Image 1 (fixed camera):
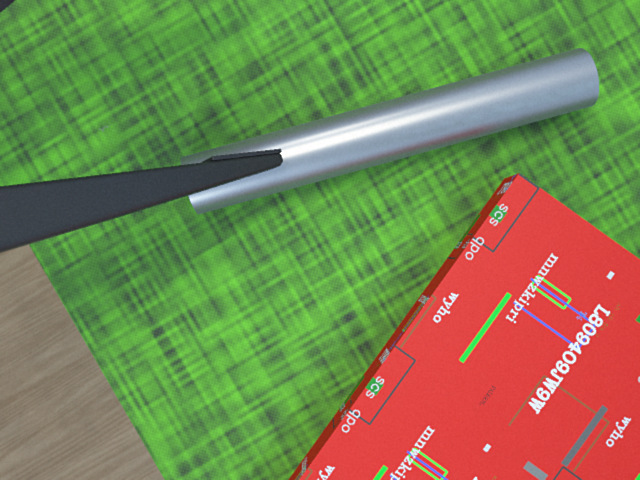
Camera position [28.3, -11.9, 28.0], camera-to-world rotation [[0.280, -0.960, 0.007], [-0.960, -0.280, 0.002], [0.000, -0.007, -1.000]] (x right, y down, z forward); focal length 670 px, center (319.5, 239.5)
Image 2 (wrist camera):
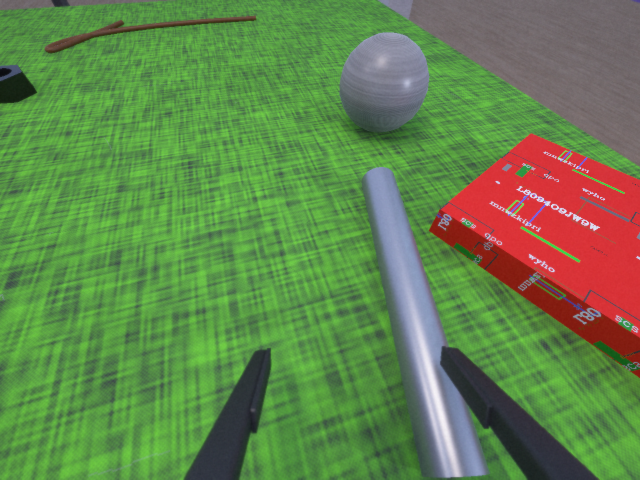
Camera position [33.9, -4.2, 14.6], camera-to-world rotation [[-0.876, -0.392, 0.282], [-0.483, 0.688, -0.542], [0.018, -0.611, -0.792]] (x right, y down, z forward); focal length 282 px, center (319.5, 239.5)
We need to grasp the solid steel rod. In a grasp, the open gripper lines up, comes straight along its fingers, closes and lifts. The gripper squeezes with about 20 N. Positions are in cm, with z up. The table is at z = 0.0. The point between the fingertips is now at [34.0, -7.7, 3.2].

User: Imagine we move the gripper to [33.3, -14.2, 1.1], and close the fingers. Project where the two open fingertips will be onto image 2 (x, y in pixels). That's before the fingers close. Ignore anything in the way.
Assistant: [352, 269] and [468, 269]

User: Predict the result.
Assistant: It's held firmly, and lifts cleanly.

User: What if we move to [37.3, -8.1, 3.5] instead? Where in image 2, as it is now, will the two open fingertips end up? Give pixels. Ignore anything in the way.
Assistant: [211, 307] and [367, 305]

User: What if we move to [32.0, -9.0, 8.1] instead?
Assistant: [341, 297] and [595, 296]

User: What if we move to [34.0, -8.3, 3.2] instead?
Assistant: [279, 344] and [443, 342]

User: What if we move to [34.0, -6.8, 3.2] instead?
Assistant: [256, 381] and [433, 378]

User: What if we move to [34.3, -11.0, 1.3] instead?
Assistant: [308, 305] and [437, 304]

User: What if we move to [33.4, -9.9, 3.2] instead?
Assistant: [312, 318] and [467, 316]
